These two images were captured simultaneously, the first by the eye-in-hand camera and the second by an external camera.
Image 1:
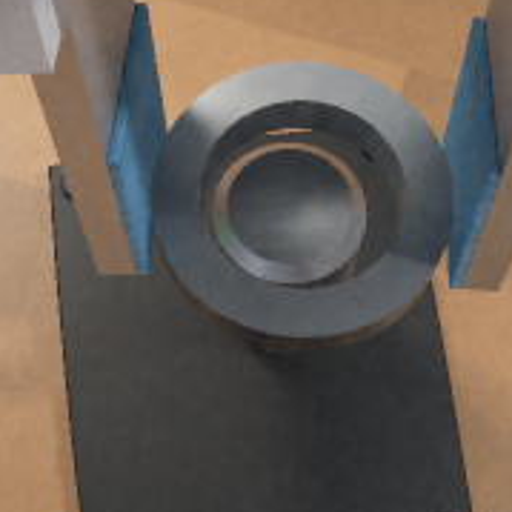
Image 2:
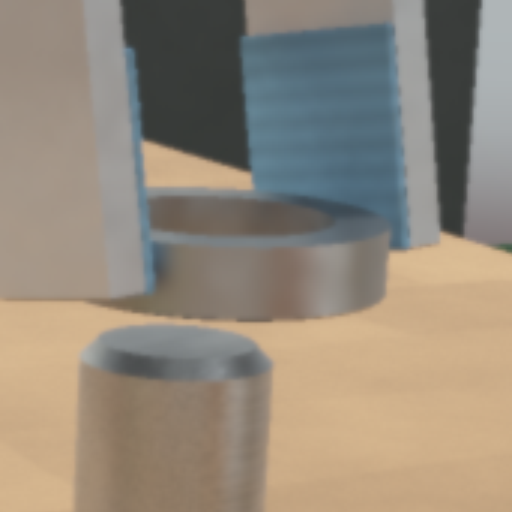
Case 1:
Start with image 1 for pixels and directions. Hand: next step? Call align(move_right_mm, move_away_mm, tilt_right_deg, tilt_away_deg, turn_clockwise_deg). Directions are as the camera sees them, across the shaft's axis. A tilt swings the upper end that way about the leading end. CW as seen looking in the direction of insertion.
align(-1.5, 4.0, 0, 0, 0)
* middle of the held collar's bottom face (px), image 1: (300,214)
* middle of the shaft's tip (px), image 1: (290,205)
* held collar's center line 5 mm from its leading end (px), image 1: (302,198)
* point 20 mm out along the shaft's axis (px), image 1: (295,138)
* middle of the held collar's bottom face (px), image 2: (214,286)
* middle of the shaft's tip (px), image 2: (177,340)
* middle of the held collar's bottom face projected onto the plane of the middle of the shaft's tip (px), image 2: (211,346)
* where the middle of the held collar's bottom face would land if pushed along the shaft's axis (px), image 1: (298,233)
